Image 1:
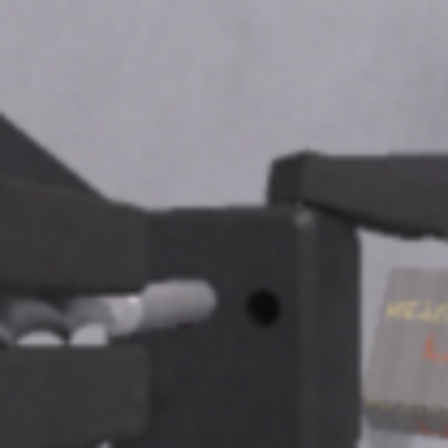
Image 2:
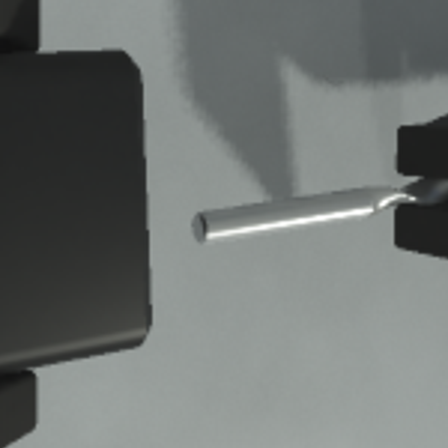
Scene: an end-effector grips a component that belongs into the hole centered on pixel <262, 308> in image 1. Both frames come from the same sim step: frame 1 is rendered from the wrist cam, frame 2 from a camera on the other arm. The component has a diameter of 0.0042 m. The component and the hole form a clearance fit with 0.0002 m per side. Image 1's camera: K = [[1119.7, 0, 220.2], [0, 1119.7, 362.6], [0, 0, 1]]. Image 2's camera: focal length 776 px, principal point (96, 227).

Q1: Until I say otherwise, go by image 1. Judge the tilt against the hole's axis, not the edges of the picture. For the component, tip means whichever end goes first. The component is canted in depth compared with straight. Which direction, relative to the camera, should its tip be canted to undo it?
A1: Toward the camera
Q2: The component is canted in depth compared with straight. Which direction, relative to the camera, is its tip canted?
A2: Away from the camera
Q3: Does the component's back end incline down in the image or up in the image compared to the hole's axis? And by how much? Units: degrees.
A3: down, 2°
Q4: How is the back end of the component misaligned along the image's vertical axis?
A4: Tilted down
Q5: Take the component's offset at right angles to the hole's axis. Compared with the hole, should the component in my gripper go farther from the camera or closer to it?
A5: It should go closer to the camera.
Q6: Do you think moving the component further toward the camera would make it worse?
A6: No
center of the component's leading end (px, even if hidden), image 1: (197, 300)
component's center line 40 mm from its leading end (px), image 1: (47, 319)
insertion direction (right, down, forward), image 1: [0.34, -0.05, 0.94]
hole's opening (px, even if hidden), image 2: (131, 237)
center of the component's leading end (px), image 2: (197, 228)
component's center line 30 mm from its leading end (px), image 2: (396, 197)
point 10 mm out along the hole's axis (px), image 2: (206, 226)
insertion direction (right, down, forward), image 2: [-0.92, 0.12, -0.38]
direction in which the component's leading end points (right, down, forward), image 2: [-0.95, 0.14, -0.29]
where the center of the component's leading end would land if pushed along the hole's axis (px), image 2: (117, 239)
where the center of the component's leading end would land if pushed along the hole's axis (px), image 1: (231, 300)
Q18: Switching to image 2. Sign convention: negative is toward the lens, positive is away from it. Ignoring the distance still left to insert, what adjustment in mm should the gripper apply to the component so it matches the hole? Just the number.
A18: -4
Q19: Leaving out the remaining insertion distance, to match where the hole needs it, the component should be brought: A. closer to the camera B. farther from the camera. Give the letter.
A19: A
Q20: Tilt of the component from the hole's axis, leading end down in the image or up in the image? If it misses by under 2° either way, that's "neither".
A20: neither
